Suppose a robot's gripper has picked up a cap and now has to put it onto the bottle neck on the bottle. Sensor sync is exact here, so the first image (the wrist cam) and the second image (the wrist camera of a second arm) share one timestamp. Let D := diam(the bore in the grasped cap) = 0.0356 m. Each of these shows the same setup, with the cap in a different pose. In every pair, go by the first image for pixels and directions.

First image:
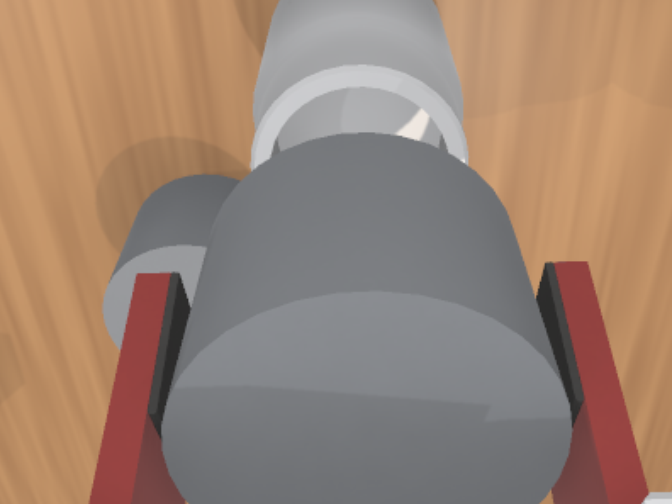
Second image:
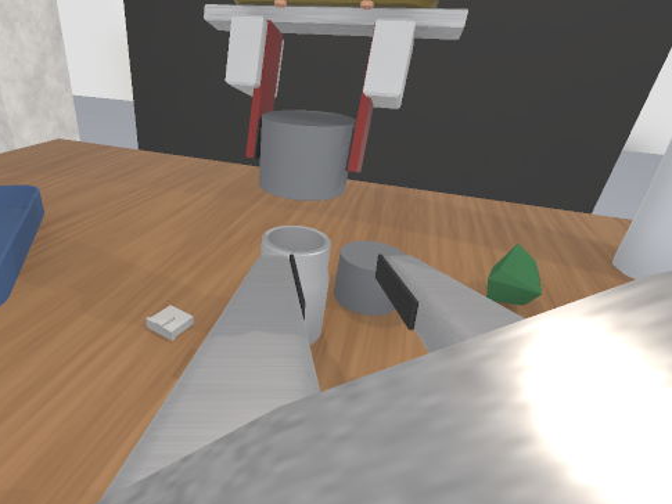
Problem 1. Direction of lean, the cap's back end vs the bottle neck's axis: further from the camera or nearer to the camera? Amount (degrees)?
0.0 degrees

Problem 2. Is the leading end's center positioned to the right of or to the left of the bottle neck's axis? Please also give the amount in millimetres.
0.0 mm

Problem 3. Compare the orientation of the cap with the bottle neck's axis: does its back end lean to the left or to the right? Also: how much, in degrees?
0.0 degrees
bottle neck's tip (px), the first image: (360, 172)
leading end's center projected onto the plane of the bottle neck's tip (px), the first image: (360, 172)
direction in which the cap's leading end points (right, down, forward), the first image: [-0.03, -0.59, 0.81]

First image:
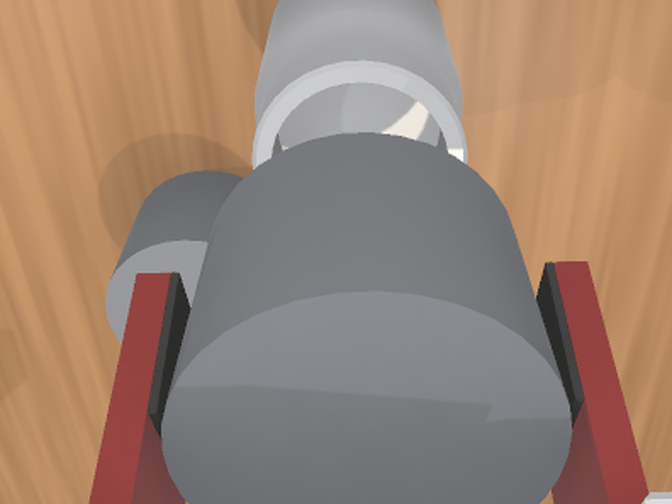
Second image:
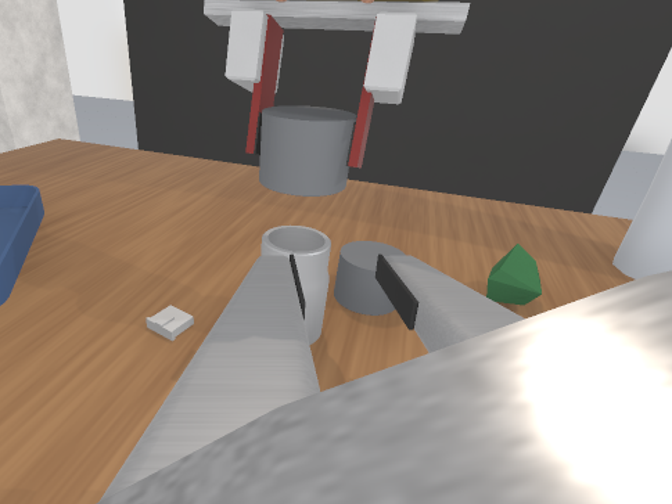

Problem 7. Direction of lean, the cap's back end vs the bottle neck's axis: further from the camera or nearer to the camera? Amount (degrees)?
0.0 degrees

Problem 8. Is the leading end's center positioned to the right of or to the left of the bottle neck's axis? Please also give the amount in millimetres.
0.0 mm

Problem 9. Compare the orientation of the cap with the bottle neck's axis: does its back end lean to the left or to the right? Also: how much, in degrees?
0.0 degrees
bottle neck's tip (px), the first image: (360, 166)
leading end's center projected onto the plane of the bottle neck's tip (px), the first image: (360, 166)
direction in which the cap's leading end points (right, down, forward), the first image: [-0.02, -0.59, 0.81]
